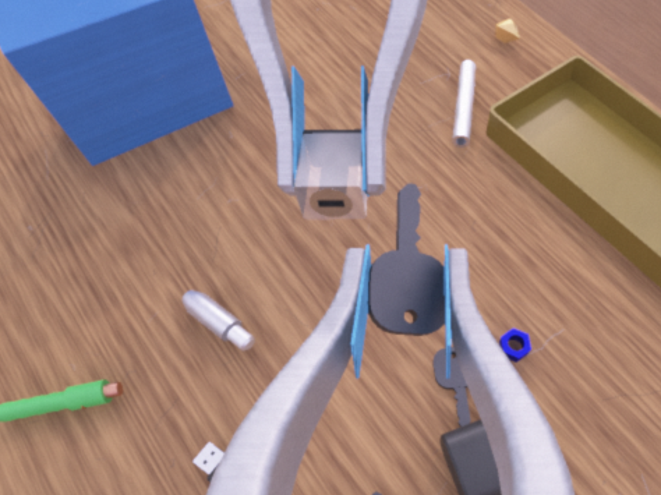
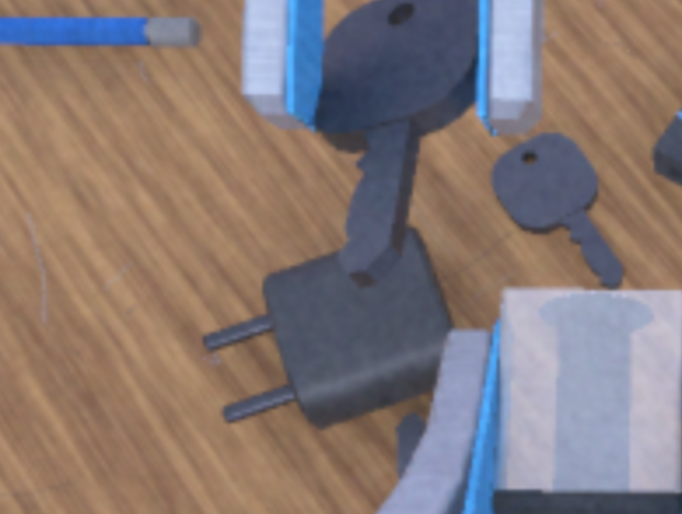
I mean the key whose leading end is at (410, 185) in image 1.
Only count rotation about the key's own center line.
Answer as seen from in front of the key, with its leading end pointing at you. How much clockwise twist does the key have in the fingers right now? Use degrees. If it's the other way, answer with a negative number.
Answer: -21
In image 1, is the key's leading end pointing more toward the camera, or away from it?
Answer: away
